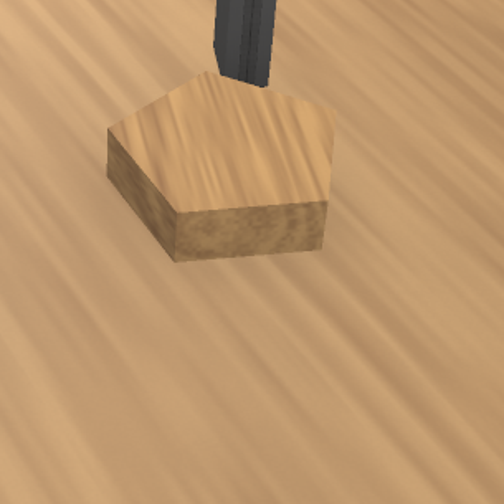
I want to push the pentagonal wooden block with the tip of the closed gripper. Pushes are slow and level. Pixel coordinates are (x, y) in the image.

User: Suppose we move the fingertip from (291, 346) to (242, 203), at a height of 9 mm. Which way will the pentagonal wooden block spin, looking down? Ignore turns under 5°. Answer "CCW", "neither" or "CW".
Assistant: neither

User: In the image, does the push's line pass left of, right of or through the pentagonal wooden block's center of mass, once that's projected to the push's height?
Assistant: Through it
